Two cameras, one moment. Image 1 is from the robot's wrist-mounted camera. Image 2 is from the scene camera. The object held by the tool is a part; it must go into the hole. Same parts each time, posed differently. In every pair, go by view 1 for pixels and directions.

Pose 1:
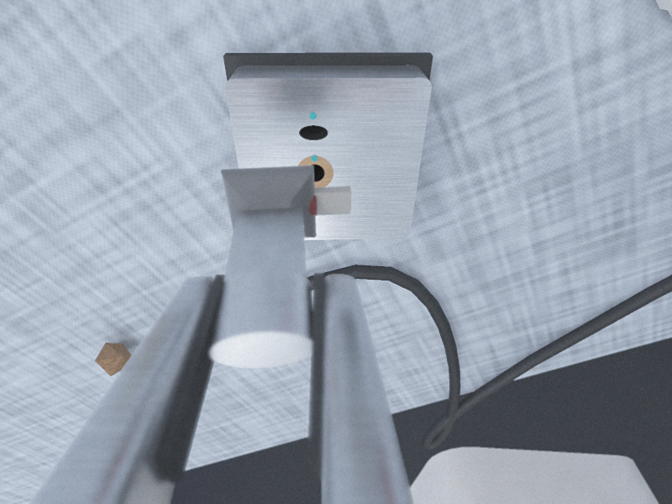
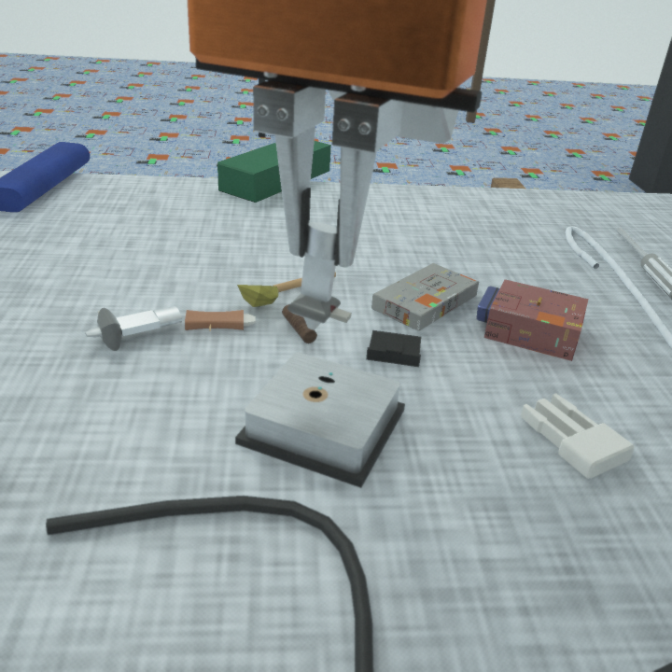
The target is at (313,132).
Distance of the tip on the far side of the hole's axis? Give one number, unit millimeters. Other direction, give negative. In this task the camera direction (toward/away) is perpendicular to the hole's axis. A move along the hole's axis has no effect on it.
2.4
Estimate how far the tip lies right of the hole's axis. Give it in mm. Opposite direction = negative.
-8.7
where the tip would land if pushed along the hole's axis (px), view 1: (283,135)
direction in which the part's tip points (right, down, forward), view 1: [-0.09, -0.62, 0.78]

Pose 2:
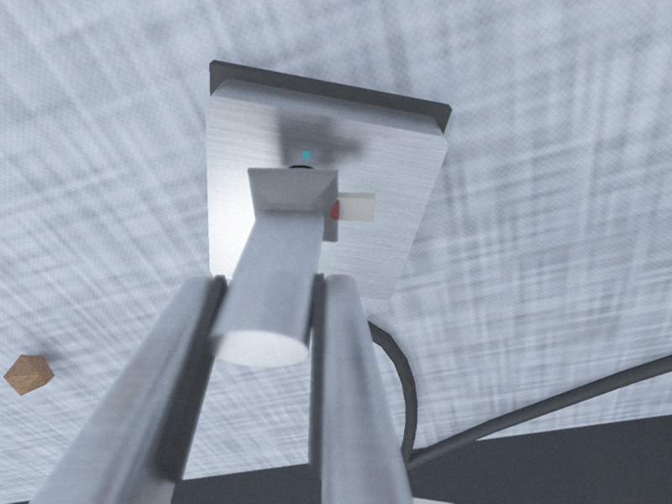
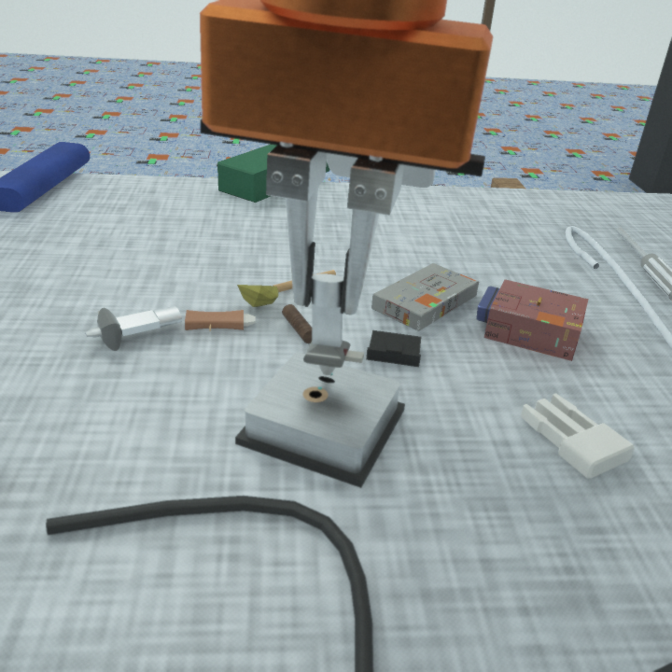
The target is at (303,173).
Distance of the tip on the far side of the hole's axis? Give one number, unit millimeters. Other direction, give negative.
0.0
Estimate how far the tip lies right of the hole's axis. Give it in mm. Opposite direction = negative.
0.0
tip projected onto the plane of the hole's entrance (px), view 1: (303,173)
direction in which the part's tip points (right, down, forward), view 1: [0.06, -0.61, 0.79]
